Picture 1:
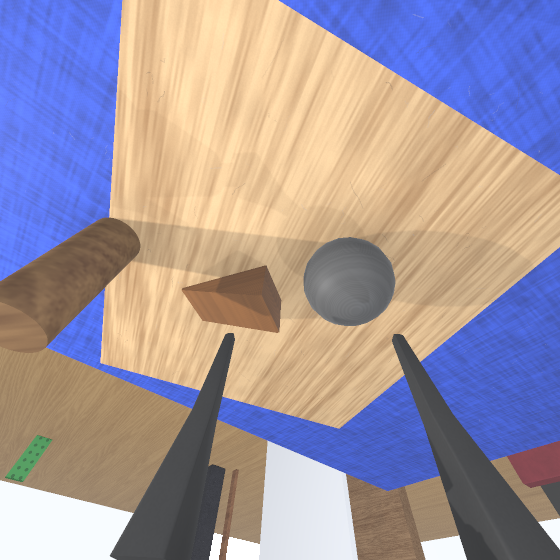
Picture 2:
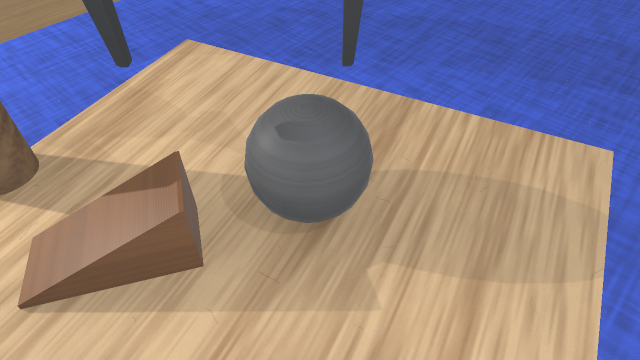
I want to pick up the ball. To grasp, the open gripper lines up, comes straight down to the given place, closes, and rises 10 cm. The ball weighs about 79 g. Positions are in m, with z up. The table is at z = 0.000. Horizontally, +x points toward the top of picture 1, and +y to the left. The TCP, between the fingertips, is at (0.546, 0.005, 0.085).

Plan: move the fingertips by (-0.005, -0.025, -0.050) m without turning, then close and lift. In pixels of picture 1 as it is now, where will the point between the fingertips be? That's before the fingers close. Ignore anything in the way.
(342, 291)

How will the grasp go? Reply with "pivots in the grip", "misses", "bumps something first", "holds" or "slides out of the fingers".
holds
